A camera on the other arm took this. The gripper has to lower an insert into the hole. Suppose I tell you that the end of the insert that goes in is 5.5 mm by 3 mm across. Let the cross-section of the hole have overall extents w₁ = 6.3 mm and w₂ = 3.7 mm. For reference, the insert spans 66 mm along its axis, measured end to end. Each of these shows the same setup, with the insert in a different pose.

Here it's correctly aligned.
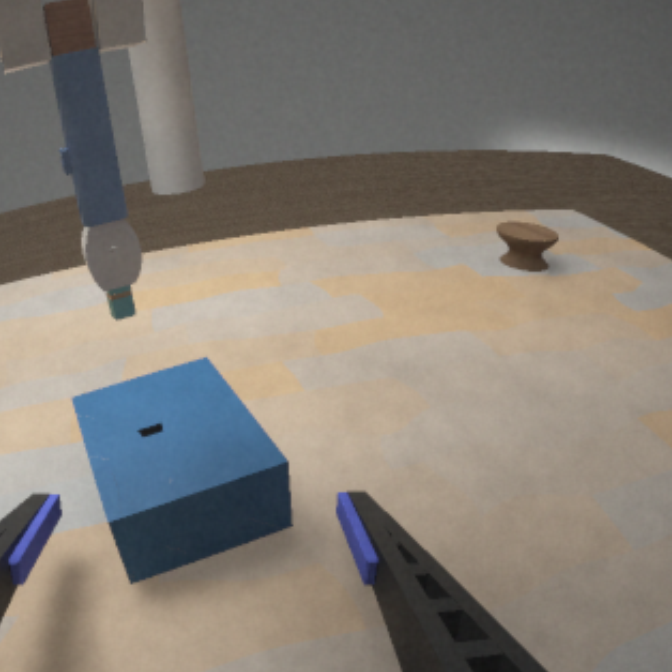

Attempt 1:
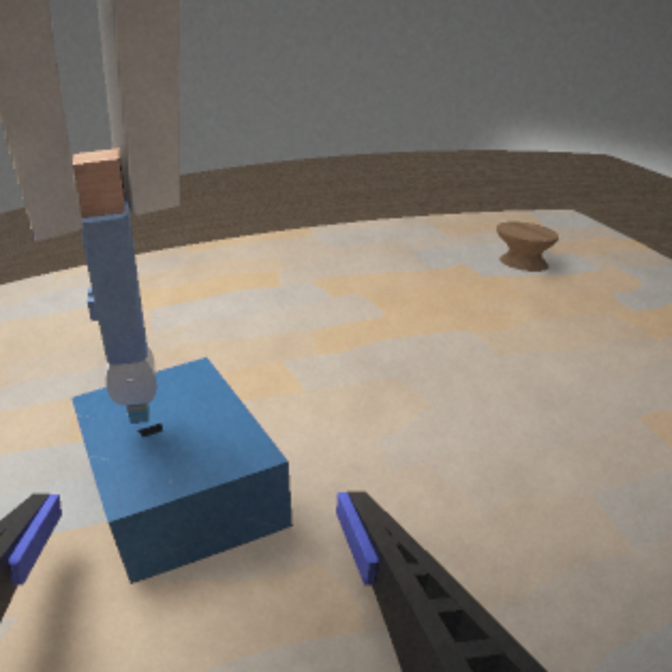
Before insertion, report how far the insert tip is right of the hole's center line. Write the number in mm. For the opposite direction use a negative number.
-2.1

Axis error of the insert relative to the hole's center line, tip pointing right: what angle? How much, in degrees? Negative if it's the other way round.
-2.2

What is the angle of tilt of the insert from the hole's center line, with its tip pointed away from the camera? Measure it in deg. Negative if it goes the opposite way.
+14.6
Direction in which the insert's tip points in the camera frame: [0.00, 0.62, 0.78]
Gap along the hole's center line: 2.9 mm

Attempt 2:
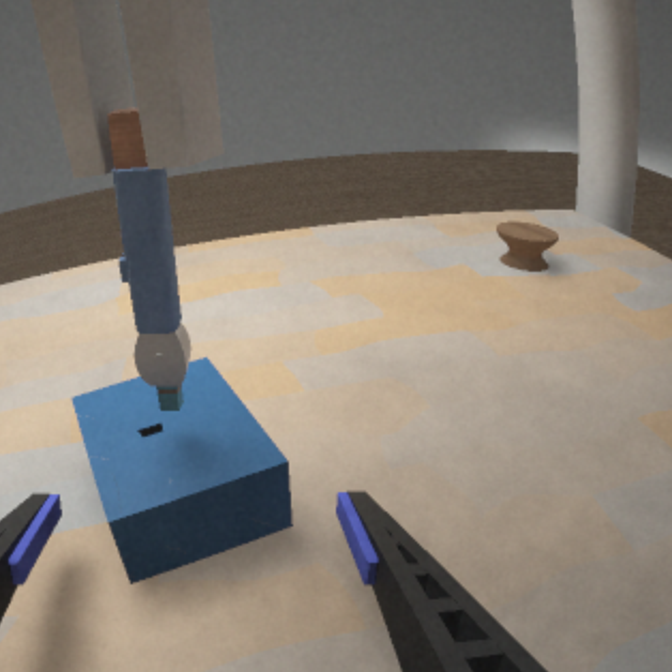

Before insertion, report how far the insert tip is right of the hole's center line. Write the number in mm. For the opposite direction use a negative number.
+5.7

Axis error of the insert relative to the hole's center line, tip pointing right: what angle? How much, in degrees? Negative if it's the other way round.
-2.5

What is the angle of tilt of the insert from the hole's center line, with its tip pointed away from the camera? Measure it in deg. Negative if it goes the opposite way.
+4.4
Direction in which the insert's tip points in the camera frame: [0.04, 0.75, 0.66]
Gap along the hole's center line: 7.3 mm
